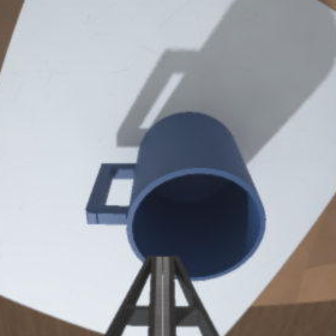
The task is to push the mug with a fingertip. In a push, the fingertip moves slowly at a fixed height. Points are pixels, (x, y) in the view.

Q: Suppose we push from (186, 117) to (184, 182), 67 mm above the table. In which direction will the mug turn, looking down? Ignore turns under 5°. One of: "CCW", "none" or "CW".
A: none
